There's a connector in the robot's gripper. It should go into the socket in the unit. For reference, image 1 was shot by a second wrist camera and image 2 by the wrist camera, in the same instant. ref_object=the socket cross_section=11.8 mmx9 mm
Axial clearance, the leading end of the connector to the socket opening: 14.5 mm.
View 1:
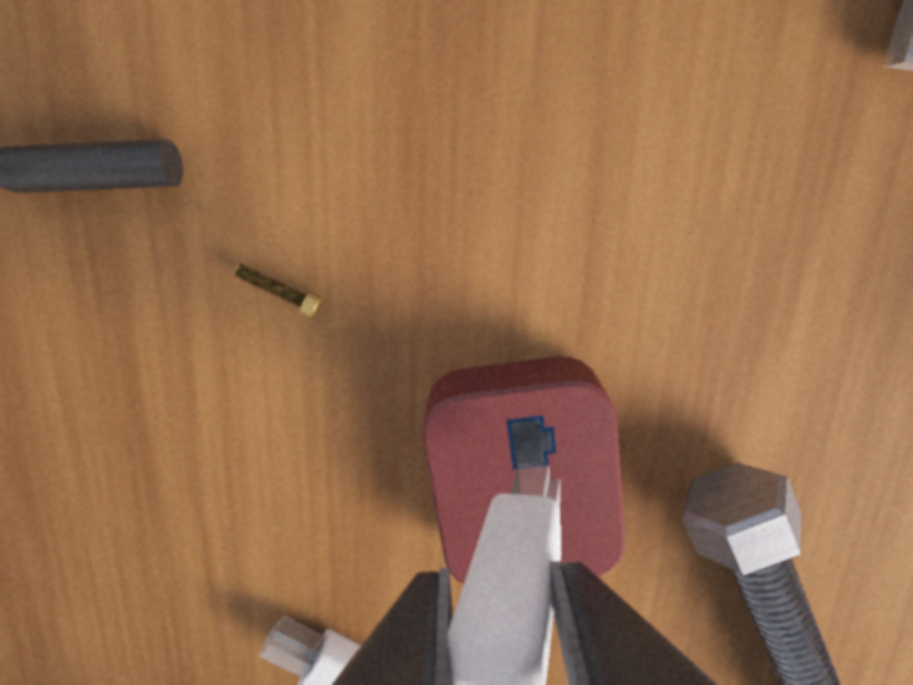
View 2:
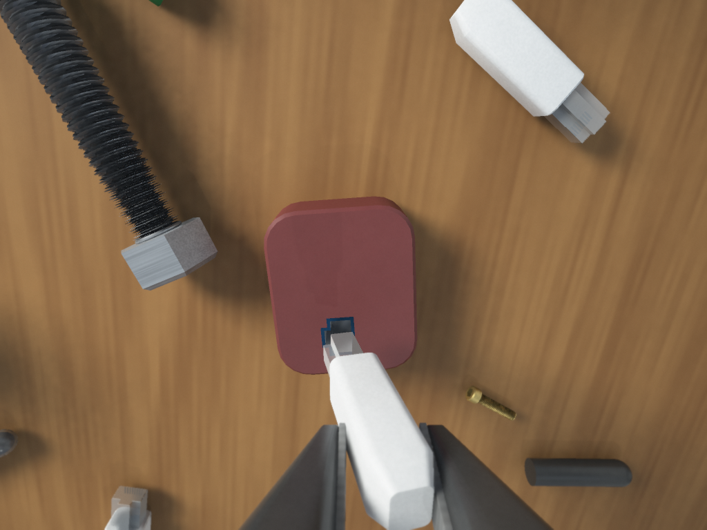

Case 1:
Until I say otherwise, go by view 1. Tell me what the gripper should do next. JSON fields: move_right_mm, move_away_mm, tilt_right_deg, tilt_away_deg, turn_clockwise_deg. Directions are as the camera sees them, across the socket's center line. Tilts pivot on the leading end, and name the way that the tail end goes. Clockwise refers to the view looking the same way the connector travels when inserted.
{"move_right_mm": 0.4, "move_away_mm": -3.2, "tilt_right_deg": 12, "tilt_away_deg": 3, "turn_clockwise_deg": -4}
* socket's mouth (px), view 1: (527, 443)
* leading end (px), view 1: (534, 487)
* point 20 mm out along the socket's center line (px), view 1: (537, 488)
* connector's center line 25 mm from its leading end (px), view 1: (519, 560)
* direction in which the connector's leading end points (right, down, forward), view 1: [0.24, -0.30, 0.92]
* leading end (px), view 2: (341, 349)
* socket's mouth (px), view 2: (341, 336)
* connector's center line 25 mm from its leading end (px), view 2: (363, 401)
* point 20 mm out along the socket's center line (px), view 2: (341, 369)
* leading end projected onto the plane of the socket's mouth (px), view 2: (341, 327)
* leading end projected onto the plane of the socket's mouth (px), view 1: (528, 454)
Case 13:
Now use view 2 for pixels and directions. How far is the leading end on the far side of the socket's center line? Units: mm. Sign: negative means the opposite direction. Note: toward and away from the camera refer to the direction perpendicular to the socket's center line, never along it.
-3
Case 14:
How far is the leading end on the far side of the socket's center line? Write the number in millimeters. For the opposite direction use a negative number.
-3
